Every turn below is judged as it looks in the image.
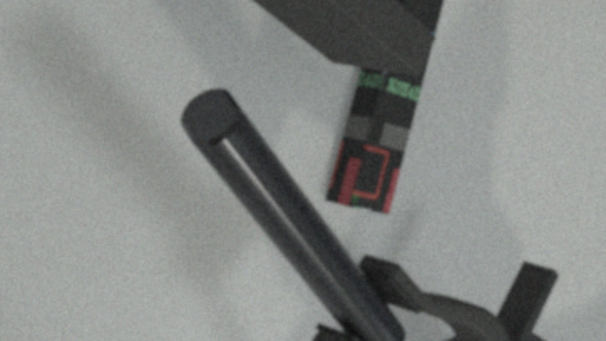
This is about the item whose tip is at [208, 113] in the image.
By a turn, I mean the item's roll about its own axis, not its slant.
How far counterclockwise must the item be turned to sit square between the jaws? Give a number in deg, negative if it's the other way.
26
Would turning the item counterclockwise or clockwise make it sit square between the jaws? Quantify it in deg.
counterclockwise, 26°
